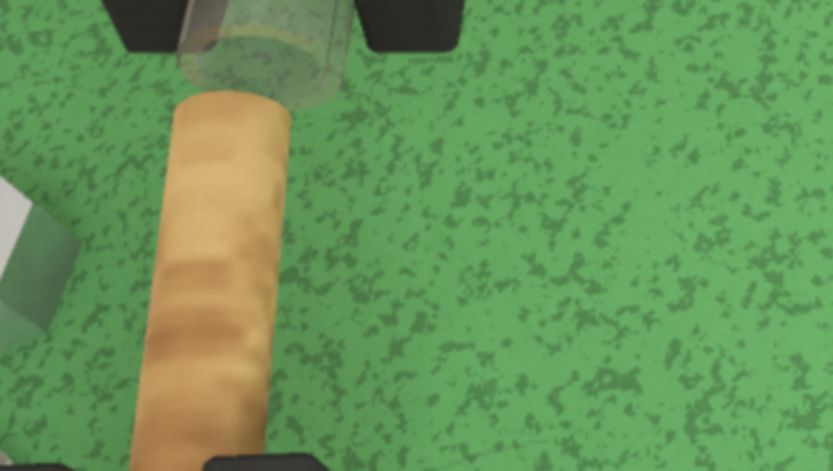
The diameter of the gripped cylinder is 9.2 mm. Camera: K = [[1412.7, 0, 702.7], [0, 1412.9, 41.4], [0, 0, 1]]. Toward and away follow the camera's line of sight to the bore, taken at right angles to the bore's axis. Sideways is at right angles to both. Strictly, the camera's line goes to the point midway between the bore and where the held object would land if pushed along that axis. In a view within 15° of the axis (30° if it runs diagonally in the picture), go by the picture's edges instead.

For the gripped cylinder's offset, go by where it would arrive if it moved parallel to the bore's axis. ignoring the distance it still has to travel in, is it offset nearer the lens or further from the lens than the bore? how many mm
further from the lens, 7 mm

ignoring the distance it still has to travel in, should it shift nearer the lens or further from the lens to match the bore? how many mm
nearer the lens, 7 mm

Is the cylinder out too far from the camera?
Yes

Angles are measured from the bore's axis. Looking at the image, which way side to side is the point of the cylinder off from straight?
Left

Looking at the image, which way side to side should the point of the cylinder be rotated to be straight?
Right

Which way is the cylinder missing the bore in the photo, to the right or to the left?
It's missing it to the left.

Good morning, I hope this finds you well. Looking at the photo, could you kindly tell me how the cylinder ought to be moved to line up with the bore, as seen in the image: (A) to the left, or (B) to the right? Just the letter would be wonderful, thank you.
B

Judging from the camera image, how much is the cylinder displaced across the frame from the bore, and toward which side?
1 mm toward the left
